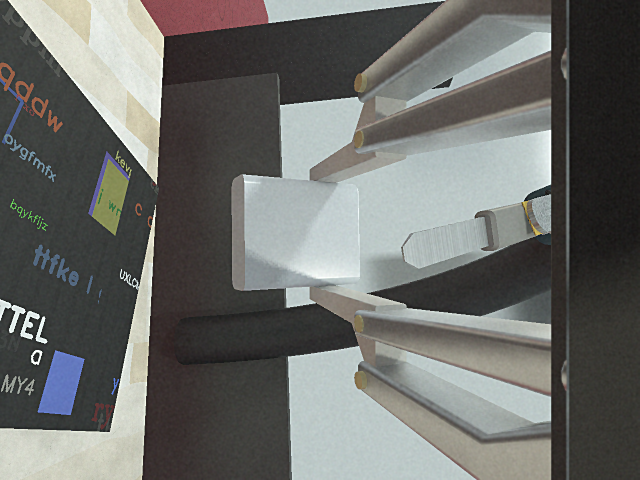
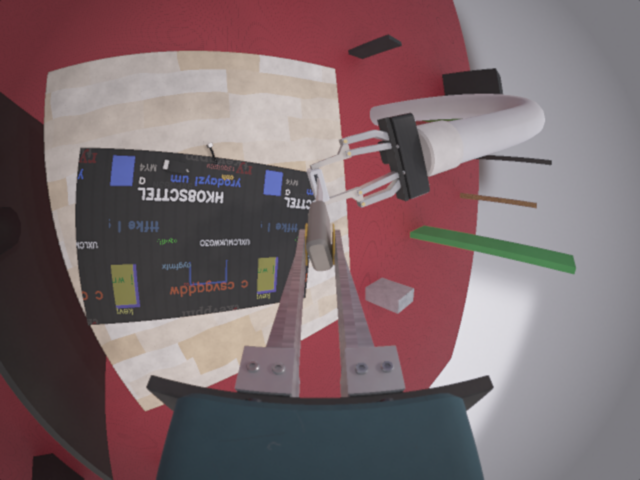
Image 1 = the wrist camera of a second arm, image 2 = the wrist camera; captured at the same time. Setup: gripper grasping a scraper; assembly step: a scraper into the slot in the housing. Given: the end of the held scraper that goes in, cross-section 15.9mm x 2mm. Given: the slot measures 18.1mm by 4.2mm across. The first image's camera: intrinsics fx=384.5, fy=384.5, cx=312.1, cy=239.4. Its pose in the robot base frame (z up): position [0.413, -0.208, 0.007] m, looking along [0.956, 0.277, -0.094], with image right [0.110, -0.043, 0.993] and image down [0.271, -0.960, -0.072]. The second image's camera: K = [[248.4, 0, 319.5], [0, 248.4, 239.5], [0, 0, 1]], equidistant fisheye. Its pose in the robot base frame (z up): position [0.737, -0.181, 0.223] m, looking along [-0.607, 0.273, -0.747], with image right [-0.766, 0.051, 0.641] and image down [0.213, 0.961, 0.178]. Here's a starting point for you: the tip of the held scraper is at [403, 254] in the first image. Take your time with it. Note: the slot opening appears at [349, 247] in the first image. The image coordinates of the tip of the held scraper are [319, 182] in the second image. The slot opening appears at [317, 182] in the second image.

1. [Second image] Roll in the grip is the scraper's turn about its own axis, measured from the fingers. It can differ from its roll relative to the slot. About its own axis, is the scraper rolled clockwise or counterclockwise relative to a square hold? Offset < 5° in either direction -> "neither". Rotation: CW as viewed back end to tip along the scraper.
counterclockwise
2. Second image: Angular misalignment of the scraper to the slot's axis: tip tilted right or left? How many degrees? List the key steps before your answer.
Tip at [319, 182]
50 mm back along its center line: [319, 202]
If it were straight, that would be at [327, 190]
The difference has a component of 6.8 px left
At about 1.22 px/mm, that's 6.8 / 1.22 = 5.6 mm
Its back end leans asin(5.6 / 50) = 6° that way, so its tip points right
Final answer: right, 6°
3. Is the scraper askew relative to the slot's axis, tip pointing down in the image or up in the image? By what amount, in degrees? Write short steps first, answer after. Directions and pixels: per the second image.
Tip at [319, 182]
50 mm back along its center line: [319, 202]
If it were straight, that would be at [327, 190]
The difference has a component of 12.2 px down in the image
At about 1.2 px/mm, that's 12.2 / 1.2 = 10.2 mm
Its back end leans asin(10.2 / 50) = 12° that way, so its tip points up in the image
Final answer: up, 12°
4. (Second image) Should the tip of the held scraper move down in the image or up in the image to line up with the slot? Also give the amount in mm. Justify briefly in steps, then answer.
Tip at [319, 182], slot at [317, 182]
Gap along the axis ≈ 27.3 mm
Pushed straight in, it lands at [317, 179]
Its miss has a component of 2.5 px up in the image
Scale that way ≈ 0.89 px/mm
Offset = 2.5 / 0.89 = 2.8 mm
Final answer: down, 2.8 mm
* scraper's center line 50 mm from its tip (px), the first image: [465, 236]
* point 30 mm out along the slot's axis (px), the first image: [407, 247]
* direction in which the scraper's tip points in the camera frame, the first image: [-0.78, 0.15, -0.61]
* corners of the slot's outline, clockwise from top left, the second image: [313, 174], [317, 173], [321, 189], [317, 190]
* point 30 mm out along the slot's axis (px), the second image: [320, 185]
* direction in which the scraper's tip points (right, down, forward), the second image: [0.00, -0.54, 0.84]
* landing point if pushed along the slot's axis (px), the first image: [349, 255]
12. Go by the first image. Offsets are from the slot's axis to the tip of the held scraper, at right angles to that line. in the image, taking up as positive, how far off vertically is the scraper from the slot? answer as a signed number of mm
-2.9 mm
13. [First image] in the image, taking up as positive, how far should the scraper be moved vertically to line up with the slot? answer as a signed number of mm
+2.9 mm
